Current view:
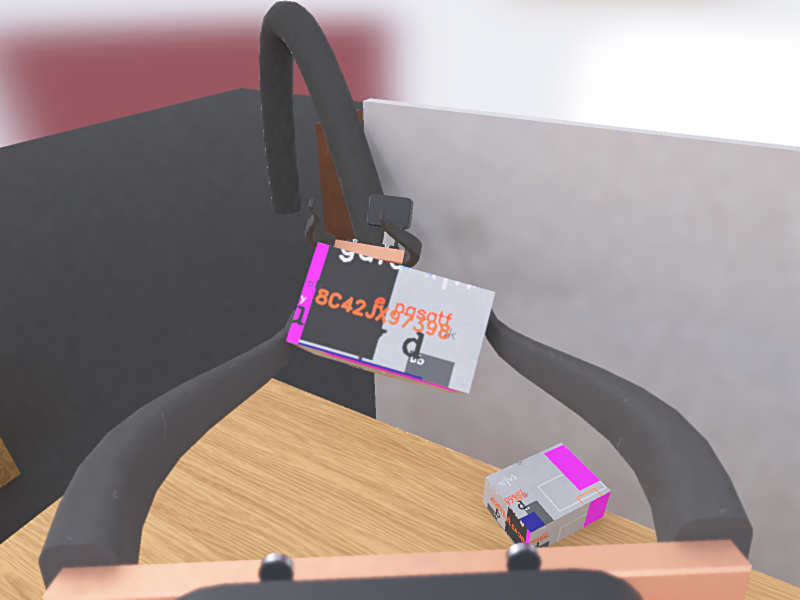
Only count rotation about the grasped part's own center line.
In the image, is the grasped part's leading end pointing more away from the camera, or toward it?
away
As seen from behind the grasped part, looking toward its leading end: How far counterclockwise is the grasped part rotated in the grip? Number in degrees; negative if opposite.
-18
